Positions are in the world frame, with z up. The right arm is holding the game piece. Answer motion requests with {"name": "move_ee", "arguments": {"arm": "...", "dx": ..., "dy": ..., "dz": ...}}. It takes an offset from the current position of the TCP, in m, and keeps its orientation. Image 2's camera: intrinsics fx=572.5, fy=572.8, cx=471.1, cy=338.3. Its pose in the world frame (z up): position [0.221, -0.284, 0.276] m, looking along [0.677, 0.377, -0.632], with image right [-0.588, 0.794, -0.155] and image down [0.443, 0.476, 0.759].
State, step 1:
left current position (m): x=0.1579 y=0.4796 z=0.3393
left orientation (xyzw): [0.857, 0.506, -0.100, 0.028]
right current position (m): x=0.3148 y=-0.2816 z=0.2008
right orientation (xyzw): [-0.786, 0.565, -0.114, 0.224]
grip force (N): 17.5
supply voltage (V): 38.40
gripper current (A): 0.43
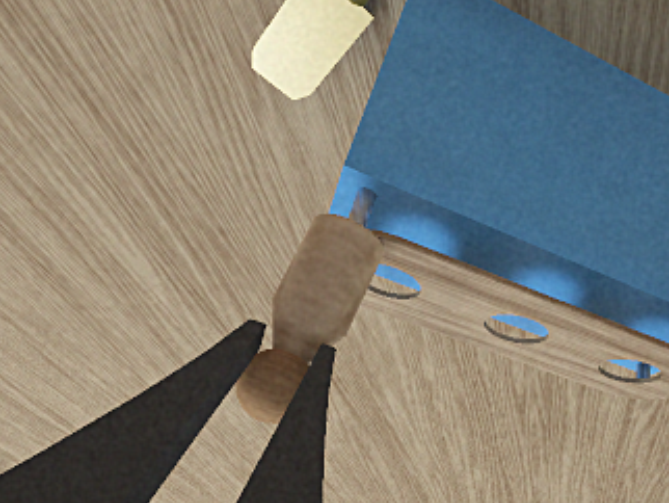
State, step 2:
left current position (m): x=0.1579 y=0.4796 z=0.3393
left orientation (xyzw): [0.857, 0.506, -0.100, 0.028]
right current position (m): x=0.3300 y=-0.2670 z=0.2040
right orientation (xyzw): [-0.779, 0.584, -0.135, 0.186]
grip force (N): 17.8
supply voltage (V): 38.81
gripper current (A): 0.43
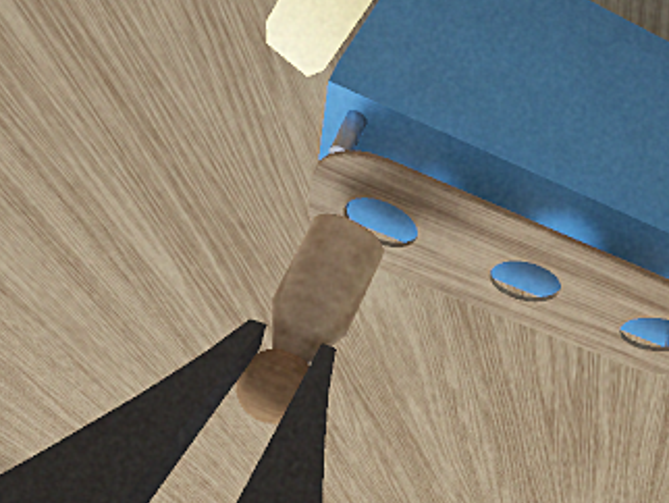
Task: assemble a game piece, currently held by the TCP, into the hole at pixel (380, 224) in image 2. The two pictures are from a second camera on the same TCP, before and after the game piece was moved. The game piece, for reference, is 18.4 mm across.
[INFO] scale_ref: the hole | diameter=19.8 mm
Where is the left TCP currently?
x=0.1579 y=0.4796 z=0.3393
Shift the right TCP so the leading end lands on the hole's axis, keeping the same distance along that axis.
{"name": "move_ee", "arguments": {"arm": "right", "dx": 0.0024, "dy": 0.0066, "dz": -0.0011}}
